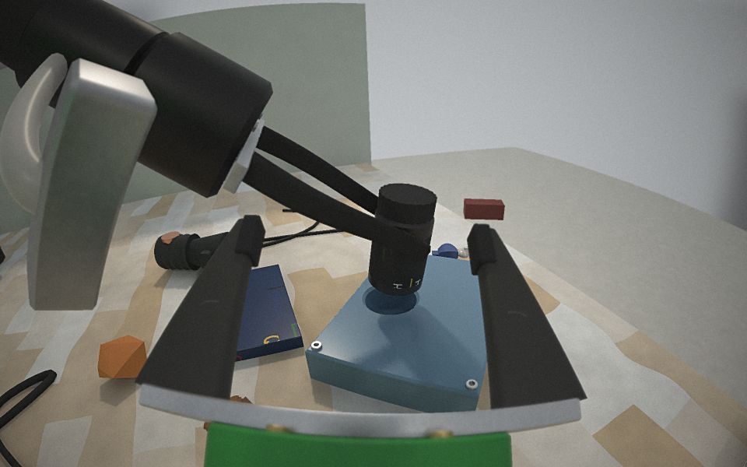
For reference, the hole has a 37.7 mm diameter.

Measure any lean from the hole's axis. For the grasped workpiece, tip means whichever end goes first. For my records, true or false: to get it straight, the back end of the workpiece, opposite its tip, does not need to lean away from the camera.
False
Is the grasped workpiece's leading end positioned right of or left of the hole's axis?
right
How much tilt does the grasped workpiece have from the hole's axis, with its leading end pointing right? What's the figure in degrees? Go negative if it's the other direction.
-8
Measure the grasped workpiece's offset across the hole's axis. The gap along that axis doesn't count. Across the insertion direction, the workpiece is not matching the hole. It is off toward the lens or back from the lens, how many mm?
Toward the lens, 8.2 mm.
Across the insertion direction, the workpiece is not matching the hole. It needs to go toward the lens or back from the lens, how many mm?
Back from the lens, 8.2 mm.
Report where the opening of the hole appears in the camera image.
[390, 297]
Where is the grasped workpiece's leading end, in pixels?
[394, 281]
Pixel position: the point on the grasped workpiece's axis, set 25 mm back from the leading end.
[399, 249]
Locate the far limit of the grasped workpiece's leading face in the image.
[394, 268]
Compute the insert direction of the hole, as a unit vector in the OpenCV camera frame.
[0.04, 0.92, 0.40]
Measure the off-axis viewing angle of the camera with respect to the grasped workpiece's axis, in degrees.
55
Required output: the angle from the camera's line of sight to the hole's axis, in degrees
55
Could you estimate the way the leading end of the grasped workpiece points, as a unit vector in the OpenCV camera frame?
[-0.10, 0.89, 0.45]
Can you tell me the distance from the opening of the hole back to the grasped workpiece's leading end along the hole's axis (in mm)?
19.0
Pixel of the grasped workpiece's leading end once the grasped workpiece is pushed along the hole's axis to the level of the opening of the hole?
[394, 304]
